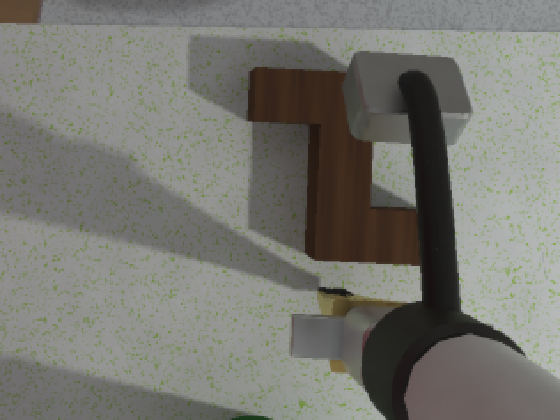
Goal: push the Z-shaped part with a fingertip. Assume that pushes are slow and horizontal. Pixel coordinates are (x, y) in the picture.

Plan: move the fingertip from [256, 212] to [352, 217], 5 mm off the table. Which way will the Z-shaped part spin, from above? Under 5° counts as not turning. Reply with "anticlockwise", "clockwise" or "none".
anticlockwise
